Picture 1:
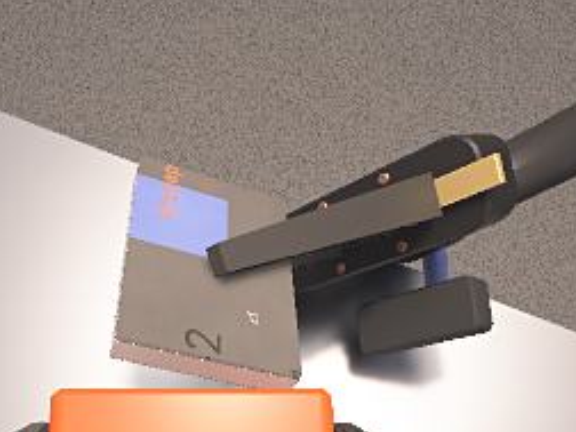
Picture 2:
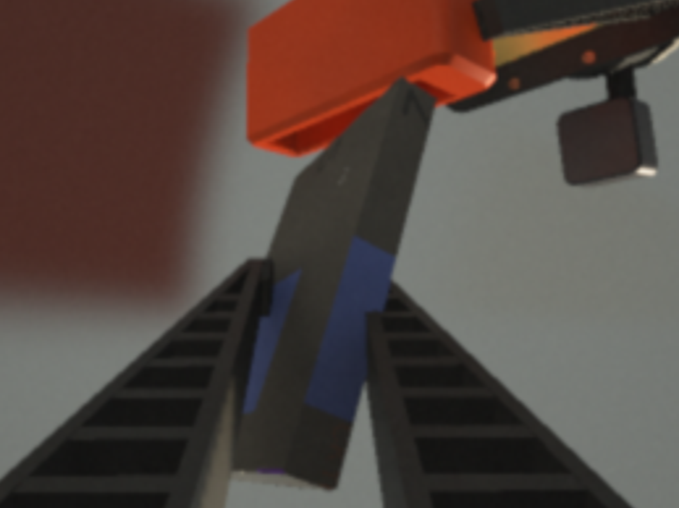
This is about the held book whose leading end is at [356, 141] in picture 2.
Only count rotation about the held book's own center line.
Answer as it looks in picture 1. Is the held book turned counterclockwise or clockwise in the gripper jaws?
Counterclockwise

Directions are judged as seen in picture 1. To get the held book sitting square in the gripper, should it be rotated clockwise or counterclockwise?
Clockwise

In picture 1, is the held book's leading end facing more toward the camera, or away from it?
Toward
